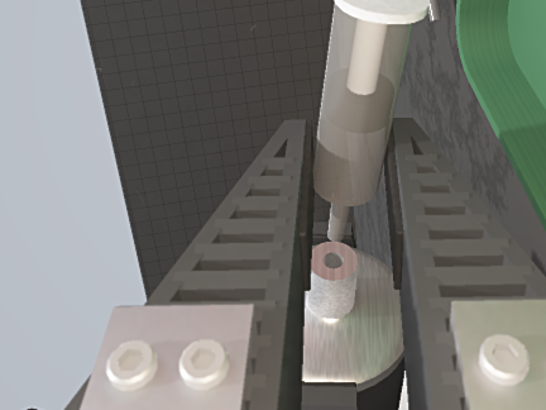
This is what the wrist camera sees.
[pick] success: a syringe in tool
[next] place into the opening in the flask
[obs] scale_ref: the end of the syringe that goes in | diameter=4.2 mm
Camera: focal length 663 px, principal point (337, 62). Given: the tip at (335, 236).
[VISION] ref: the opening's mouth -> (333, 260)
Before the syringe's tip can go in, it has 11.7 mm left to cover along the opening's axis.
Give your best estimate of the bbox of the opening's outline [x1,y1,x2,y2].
[323, 252, 343, 268]
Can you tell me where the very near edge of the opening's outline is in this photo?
(332, 268)
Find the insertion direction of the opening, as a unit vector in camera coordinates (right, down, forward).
[-0.04, 0.84, 0.54]
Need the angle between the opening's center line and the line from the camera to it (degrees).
40.6
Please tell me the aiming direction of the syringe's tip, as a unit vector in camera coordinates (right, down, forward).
[-0.12, 0.84, 0.53]
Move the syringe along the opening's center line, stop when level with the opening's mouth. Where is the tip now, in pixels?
(333, 273)
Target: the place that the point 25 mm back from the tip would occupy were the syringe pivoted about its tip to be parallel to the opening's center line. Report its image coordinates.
(341, 143)
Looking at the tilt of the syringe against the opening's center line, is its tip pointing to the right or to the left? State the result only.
left
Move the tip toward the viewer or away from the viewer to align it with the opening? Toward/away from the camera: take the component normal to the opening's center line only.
away
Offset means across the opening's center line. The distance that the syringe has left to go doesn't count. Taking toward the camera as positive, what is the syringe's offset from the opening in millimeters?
3.6 mm
